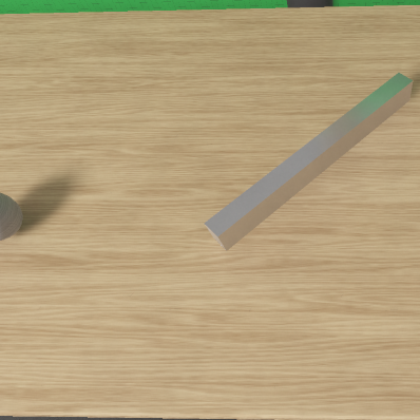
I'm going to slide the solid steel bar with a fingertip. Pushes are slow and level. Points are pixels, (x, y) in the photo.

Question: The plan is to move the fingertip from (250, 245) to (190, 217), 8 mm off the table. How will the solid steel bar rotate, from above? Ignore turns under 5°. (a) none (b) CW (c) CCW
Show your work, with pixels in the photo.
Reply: In the photo, it goes mostly left.
The center of mass is at (320, 153).
The push's line passes below the center of mass.
Pushing left, below the center of mass, turns it clockwise.
Answer: b
